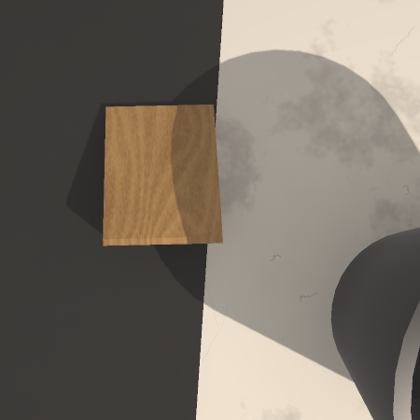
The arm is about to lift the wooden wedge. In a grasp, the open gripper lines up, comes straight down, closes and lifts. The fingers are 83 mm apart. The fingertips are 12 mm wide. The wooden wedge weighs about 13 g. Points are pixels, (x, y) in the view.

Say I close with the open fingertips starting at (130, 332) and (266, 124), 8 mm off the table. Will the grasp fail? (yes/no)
yes
